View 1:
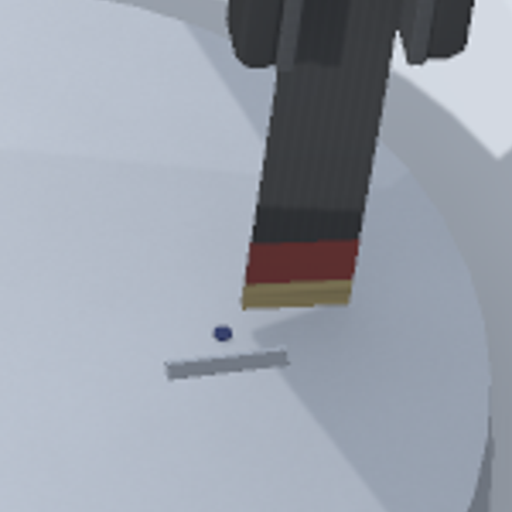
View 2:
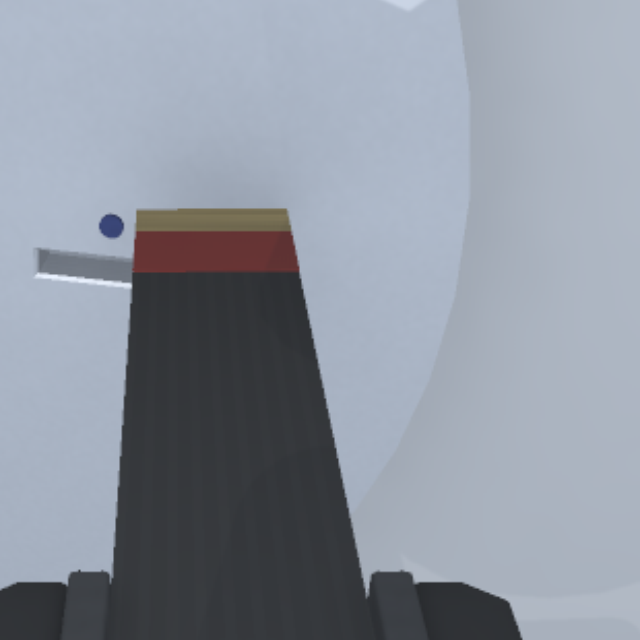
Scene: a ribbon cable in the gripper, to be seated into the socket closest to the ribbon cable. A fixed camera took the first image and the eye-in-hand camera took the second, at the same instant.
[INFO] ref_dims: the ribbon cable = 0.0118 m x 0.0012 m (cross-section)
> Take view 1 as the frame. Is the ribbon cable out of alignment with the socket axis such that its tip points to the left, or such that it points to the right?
left
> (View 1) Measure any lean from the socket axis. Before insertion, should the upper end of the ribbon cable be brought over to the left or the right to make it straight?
left
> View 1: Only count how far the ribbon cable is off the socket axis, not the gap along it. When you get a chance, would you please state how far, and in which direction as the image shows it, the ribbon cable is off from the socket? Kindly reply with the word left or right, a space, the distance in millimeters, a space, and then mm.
right 7.7 mm
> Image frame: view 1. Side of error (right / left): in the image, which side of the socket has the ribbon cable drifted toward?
Right
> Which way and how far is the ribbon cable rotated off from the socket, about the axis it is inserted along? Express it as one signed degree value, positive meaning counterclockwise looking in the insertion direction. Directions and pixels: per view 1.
+3°
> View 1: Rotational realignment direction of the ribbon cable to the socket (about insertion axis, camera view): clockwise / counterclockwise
clockwise
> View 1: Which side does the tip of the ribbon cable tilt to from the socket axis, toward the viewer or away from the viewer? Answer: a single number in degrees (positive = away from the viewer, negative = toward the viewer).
-1
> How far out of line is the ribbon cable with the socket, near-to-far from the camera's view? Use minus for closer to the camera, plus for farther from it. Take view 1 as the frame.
+7.1 mm
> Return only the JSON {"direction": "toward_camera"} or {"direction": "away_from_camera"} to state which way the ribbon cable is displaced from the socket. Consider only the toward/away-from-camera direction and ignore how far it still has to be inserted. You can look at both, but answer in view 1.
{"direction": "away_from_camera"}
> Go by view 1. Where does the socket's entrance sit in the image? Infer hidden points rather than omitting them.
(227, 363)
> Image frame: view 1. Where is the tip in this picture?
(294, 303)
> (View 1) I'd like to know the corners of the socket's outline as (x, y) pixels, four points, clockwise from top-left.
(167, 362), (285, 348), (288, 363), (169, 378)
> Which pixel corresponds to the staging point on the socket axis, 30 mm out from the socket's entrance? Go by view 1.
(213, 171)
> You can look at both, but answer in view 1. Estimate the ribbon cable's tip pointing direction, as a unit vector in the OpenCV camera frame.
[-0.17, 0.66, 0.73]
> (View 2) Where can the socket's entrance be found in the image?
(111, 271)
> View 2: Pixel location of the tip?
(211, 215)
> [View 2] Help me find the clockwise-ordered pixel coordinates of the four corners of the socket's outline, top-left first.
(36, 250), (188, 267), (186, 291), (37, 274)
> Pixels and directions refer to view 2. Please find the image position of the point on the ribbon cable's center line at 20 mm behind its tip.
(221, 351)
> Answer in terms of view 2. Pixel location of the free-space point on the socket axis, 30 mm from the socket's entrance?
(11, 500)
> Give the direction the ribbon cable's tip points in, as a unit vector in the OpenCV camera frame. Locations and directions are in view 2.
[-0.01, -0.58, 0.81]
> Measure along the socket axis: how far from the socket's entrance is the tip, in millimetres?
1.1 mm
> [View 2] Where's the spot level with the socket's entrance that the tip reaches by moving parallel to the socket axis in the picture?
(213, 210)
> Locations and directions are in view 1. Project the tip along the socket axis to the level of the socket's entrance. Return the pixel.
(295, 309)
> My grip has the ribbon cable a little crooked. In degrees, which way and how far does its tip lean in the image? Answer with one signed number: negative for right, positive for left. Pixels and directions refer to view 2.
9°
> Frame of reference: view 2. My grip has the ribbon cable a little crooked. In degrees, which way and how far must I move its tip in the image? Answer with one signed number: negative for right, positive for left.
-9°
